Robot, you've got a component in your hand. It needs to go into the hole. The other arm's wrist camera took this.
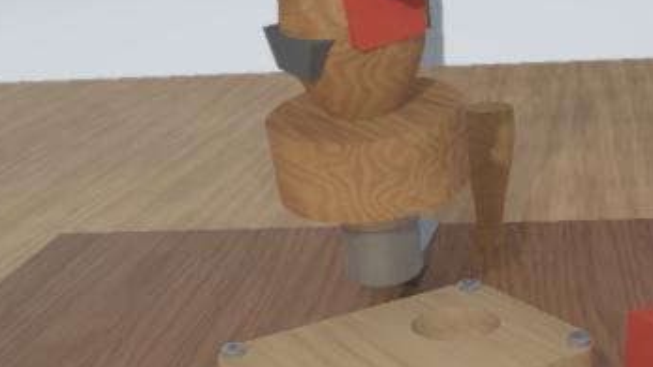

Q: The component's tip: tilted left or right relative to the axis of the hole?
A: right
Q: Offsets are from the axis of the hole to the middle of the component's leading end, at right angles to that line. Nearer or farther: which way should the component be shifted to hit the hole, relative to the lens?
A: Nearer
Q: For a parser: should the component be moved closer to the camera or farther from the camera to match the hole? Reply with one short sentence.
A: It should be moved closer to the camera.
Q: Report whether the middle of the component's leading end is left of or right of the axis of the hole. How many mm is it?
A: left, 18.7 mm
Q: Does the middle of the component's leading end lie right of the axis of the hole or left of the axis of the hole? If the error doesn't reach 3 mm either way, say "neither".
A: left
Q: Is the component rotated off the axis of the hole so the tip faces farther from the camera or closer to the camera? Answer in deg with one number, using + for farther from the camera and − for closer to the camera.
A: +6
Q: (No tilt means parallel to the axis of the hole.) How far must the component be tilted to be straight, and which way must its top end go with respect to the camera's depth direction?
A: 6 degrees, top end away from the camera
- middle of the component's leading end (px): (385, 269)
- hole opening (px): (455, 323)
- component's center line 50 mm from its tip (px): (361, 86)
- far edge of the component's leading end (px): (385, 254)
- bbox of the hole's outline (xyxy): [411, 306, 500, 341]
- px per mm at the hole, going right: 3.6
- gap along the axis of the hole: 10.3 mm
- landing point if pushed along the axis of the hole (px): (388, 304)
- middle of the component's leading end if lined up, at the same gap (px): (454, 287)
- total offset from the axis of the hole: 25.1 mm
